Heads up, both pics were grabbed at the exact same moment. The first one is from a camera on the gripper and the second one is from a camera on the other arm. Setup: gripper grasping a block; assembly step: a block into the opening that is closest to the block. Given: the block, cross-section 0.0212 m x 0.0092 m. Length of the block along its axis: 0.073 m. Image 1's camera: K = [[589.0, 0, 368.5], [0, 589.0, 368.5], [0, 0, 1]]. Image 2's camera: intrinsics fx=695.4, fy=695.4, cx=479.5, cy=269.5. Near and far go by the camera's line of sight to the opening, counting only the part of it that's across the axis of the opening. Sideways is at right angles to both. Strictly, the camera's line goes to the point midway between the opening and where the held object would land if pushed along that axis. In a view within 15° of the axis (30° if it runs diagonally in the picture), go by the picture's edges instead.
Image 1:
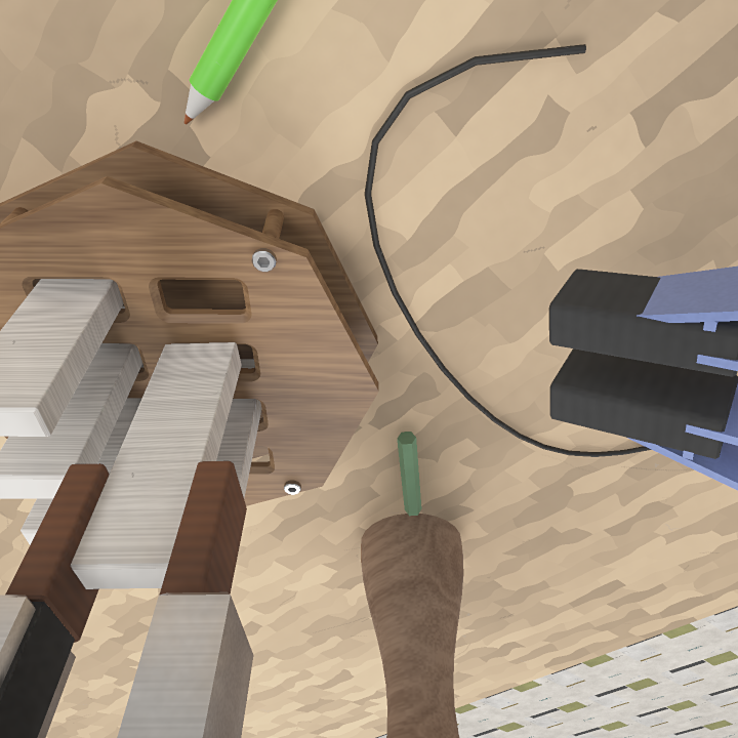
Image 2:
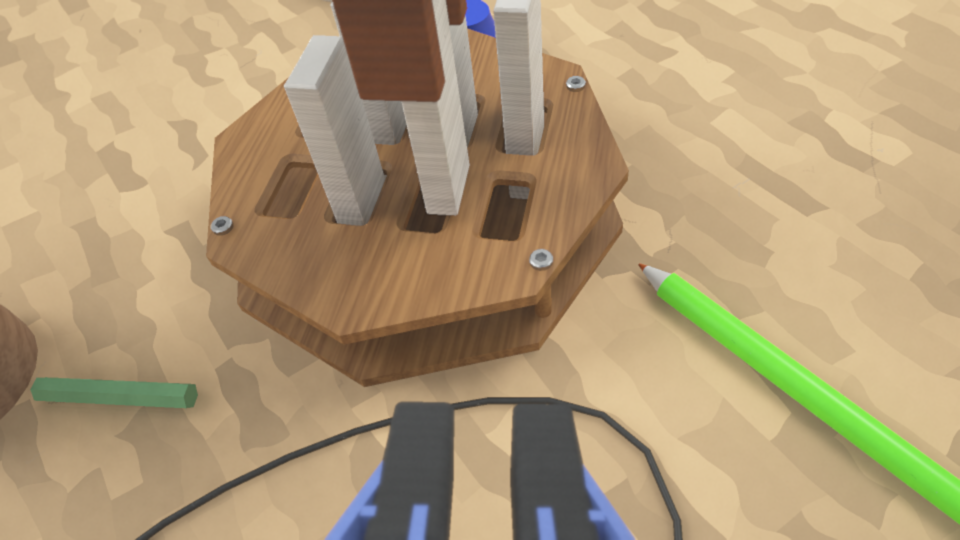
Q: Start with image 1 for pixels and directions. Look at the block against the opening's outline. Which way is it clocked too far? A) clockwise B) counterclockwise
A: B
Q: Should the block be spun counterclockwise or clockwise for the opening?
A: Clockwise
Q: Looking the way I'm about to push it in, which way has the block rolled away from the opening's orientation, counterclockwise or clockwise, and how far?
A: Counterclockwise, 3°.
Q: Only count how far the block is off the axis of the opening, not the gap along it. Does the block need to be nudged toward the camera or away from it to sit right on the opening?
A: Away from it
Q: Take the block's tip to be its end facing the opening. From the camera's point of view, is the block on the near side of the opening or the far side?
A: The near side.
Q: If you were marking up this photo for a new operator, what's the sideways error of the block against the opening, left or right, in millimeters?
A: Left, 3.7 mm
